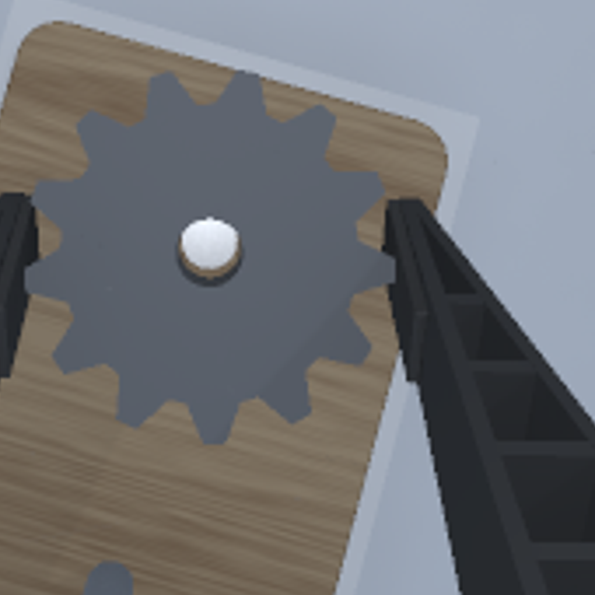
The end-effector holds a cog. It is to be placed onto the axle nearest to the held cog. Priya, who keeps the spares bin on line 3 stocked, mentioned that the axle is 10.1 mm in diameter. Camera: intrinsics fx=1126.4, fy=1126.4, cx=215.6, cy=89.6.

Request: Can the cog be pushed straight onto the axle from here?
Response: Yes. It's lined up and straight, so push it straight on.

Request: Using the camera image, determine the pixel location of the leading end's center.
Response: [209, 246]

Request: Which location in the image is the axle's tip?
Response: [209, 240]

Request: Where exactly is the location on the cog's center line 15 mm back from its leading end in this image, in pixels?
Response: [209, 252]

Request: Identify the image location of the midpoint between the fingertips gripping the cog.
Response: [210, 228]

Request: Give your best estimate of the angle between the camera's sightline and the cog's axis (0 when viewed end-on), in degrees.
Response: 4 degrees

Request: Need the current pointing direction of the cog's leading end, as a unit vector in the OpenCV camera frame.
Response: [0.00, 0.08, 1.00]

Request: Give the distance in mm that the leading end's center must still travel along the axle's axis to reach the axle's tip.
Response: Unclear when looking along the axis: about 9 to 31 mm. A side view would help.

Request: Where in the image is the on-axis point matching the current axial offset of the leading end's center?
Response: [209, 246]

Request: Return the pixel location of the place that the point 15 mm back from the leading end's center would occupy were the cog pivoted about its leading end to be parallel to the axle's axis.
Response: [209, 252]

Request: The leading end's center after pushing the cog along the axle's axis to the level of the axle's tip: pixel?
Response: [209, 240]

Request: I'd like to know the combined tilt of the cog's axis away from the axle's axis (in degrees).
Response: 0 degrees
